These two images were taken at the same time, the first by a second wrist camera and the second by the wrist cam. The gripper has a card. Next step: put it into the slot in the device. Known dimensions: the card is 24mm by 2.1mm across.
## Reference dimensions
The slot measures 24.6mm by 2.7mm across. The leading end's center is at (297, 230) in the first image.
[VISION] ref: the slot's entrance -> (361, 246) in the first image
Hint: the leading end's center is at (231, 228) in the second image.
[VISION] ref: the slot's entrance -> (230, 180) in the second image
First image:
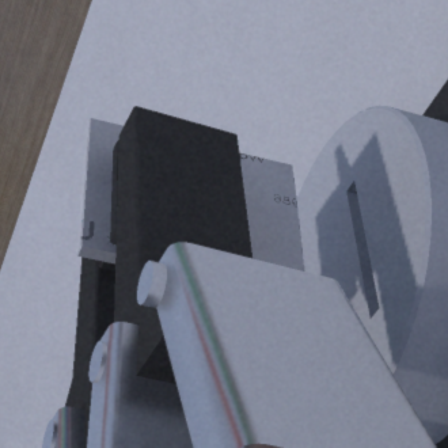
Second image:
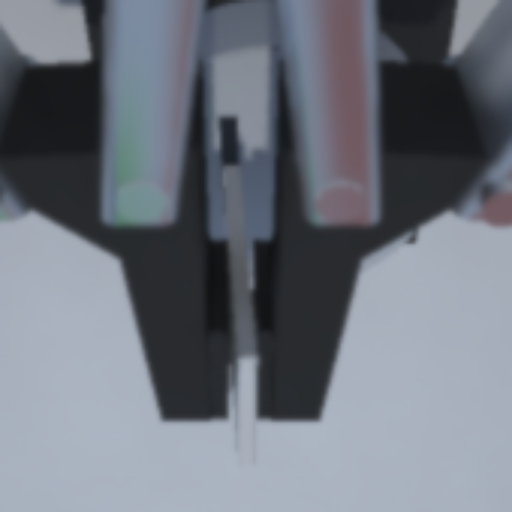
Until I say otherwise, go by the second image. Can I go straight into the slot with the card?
Yes. It's lined up and straight, so slide it straight in.
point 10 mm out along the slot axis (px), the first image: (300, 231)
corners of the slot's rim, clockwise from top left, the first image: (354, 179), (379, 308), (370, 319), (346, 191)
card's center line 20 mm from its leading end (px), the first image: (166, 201)
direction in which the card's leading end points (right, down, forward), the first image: [0.95, 0.22, 0.23]
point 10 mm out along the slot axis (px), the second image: (232, 226)
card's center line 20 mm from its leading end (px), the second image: (240, 339)
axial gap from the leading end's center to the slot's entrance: 10.4 mm
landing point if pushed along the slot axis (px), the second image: (230, 180)
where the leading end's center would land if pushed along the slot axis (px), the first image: (362, 245)
